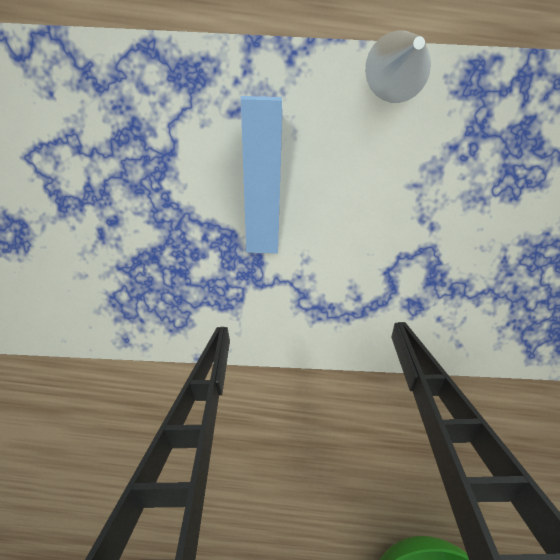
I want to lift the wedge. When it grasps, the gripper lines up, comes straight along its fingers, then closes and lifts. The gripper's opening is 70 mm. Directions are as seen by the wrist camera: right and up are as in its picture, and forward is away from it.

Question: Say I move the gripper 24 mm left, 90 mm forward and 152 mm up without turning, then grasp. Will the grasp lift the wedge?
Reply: Yes

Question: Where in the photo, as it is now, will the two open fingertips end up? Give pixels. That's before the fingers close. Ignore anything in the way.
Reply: [213, 93] and [314, 89]

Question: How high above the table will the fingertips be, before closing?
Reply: 32 mm
